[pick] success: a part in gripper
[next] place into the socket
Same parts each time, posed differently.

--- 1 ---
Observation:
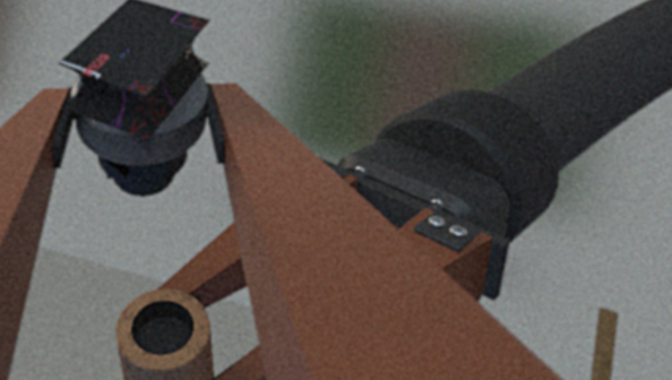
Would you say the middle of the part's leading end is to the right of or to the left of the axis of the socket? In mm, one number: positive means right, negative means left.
+0.3
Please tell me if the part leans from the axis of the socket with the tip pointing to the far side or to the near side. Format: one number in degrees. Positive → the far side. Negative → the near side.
+8

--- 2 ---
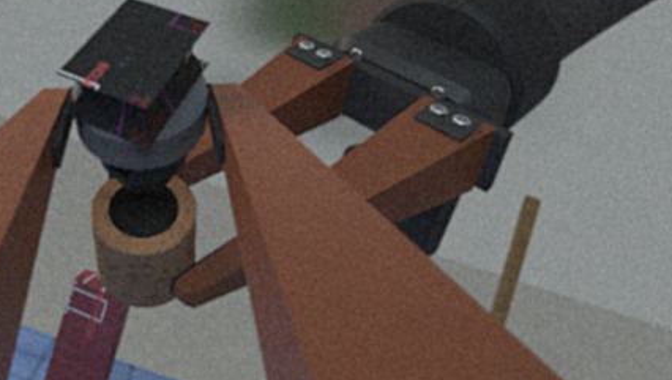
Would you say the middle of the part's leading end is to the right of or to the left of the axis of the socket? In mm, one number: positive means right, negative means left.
+0.8
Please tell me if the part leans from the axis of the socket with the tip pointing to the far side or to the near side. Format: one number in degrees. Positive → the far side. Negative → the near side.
+2

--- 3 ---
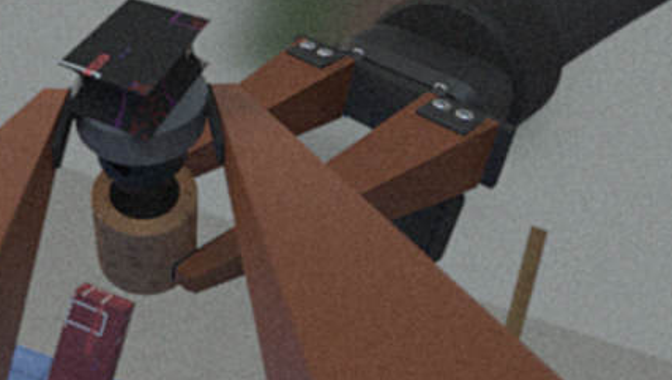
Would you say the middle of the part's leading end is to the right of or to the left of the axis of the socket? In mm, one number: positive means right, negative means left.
0.0
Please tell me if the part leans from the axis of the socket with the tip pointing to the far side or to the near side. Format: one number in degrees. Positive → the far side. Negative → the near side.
0

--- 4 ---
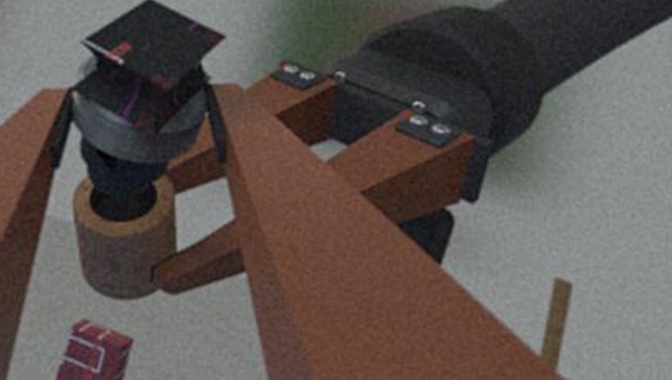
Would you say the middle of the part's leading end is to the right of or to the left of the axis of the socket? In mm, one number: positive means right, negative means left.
-0.8
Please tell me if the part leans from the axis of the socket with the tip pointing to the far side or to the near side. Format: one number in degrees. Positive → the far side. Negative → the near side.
+3

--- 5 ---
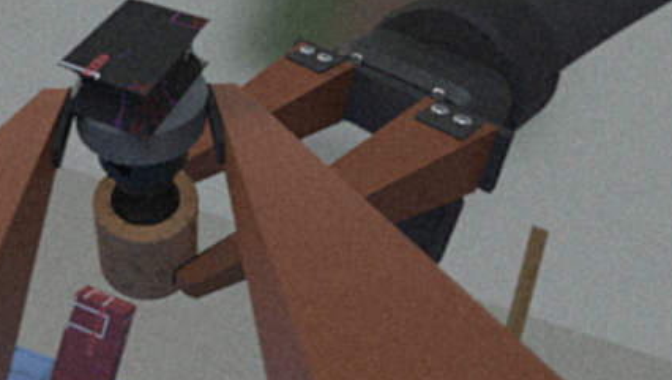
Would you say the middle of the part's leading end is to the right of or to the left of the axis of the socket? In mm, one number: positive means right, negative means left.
0.0
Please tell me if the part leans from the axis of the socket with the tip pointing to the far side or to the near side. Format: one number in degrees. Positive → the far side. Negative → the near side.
0

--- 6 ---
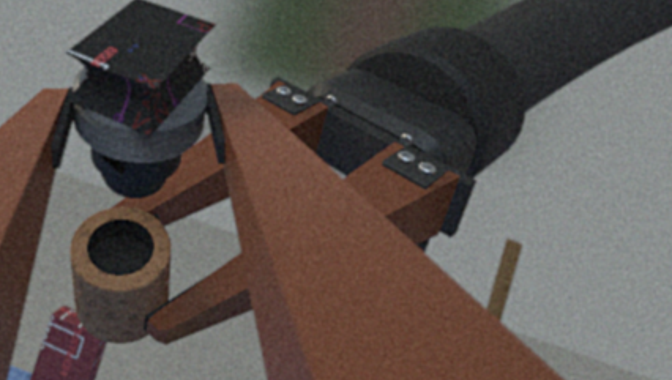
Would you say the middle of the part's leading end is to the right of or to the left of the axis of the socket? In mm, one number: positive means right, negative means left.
+3.8
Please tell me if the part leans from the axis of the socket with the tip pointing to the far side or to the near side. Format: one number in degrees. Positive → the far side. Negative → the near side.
-3

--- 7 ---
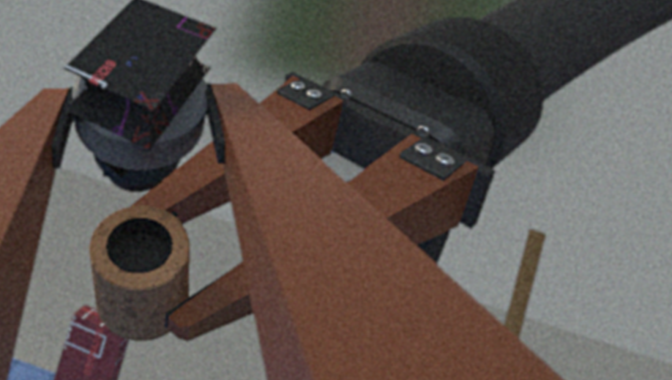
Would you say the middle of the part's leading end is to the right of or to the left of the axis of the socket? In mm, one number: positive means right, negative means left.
+0.3
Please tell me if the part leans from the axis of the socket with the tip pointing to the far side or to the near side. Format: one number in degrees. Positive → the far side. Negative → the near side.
+6

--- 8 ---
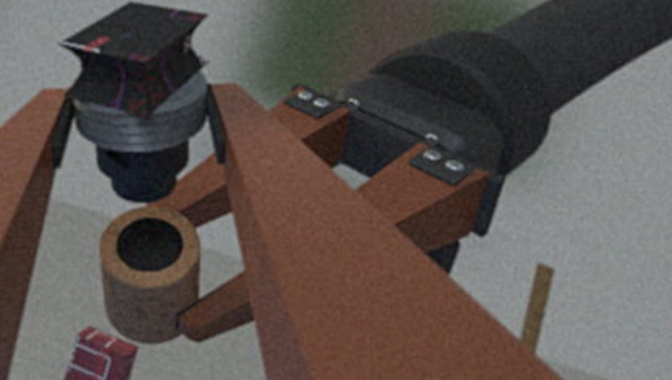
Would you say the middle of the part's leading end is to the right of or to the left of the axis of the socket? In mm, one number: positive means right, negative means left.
-0.7
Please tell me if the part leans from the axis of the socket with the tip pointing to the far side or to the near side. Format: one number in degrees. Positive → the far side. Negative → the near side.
-10
